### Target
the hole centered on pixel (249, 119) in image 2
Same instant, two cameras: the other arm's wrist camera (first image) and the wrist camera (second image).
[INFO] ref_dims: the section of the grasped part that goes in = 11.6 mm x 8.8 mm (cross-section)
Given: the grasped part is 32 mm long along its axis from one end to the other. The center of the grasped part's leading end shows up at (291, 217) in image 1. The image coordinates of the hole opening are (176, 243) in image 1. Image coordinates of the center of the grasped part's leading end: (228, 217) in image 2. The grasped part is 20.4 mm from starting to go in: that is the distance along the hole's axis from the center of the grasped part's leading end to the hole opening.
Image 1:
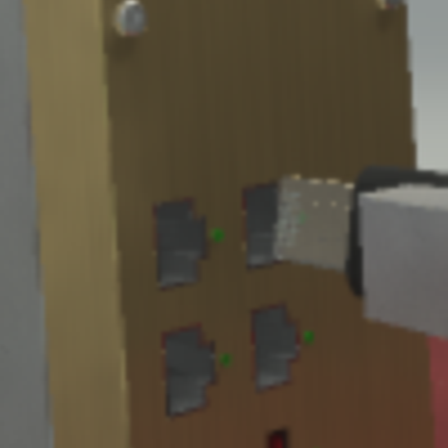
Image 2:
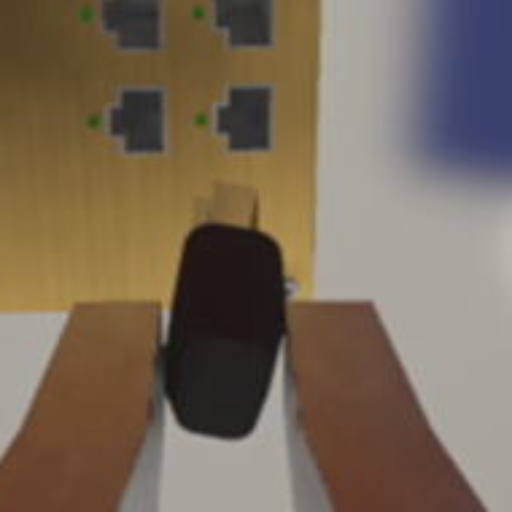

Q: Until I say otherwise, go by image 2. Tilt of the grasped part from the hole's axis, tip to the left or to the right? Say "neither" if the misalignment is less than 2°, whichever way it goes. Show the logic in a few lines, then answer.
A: Tip at (228, 217)
30 mm back along its center line: (221, 374)
If it were straight, that would be at (238, 383)
The difference has a component of 15.9 px to the left
At about 9.16 px/mm, that's 15.9 / 9.16 = 1.7 mm
Its tail end leans asin(1.7 / 30) = 3° that way, so its tip points to the right
Final answer: right

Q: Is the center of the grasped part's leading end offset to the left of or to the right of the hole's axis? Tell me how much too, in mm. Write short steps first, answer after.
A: Tip at (228, 217), hole at (249, 119)
Gap along the axis ≈ 20.4 mm
Pushed straight in, it lands at (223, 146)
Its miss has a component of 28.4 px to the left
Scale that way ≈ 5.75 px/mm
Offset = 28.4 / 5.75 = 4.9 mm
Final answer: left, 4.9 mm

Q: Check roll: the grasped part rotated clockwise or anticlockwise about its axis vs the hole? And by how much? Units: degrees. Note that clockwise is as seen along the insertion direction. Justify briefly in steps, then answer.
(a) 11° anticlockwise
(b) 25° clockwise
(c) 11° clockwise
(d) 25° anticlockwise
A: Across its tip, its midline runs from (199, 211) to (257, 222)
Matched to the hole, that would run from (198, 216) to (257, 217)
So it's rolled about 11° clockwise
Final answer: c

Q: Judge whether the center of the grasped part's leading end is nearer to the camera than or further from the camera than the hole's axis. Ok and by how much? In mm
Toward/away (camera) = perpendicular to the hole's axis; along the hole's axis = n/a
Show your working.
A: Image 2: tip at (228, 217), hole at (249, 119)
Image 1: tip at (291, 217), hole at (176, 243)
Let g be the gap along the axis, d the offset away from image 2's camera, and s the offset to the right in image 2
s ≈ -4.9 mm
In image 2 it looks 13.7 mm out along the axis: 0.47 g + 0.88 d + 0.04 s = 13.7
In image 1 it looks 15.8 mm out along the axis: 0.67 g - 0.26 d - 0.7 s = 15.8
Solving: g = 20.4 mm, d = 4.9 mm
Final answer: further, 4.9 mm
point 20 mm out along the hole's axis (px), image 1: (269, 258)
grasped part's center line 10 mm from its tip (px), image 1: (346, 226)
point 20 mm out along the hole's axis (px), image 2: (258, 184)
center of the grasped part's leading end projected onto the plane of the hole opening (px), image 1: (195, 205)
